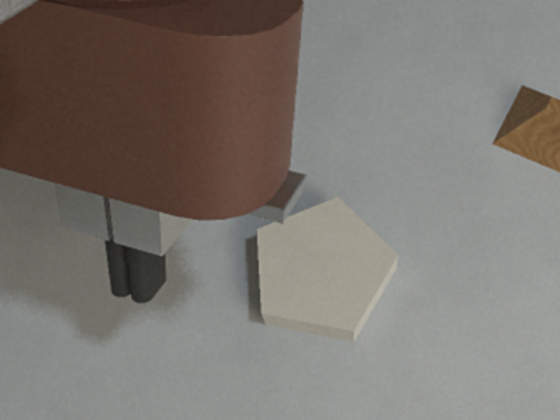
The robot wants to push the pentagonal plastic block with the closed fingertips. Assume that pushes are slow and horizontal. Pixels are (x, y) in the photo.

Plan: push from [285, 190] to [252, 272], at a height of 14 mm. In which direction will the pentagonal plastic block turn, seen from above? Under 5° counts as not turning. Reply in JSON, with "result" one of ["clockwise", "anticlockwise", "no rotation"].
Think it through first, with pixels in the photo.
In the photo, it goes mostly down.
The center of mass is at [322, 270].
The push's line passes left of the center of mass.
Pushing down, left of the center of mass, turns it counterclockwise.
Answer: {"result": "anticlockwise"}
